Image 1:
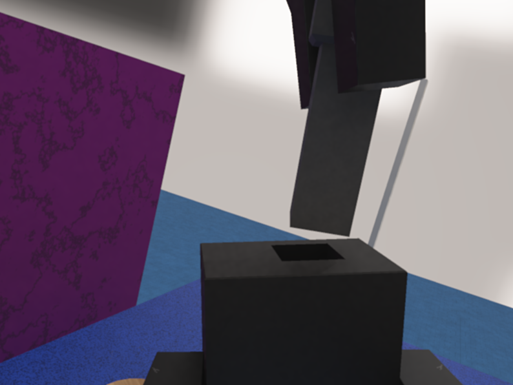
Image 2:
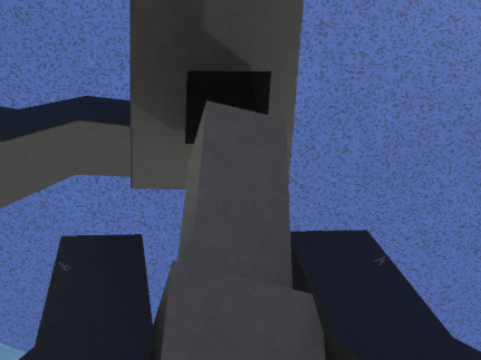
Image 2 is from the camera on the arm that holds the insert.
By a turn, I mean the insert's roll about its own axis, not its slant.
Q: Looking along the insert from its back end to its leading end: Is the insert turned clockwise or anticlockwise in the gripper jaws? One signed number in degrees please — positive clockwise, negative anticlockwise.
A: +10
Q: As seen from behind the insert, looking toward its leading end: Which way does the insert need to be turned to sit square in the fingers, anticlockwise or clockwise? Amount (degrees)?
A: anticlockwise, 10°
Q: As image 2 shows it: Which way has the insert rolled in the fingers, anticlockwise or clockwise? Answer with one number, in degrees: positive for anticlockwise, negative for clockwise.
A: -10
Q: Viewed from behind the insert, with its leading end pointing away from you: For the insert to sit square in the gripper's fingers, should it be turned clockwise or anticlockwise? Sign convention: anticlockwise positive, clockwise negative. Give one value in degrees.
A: +10
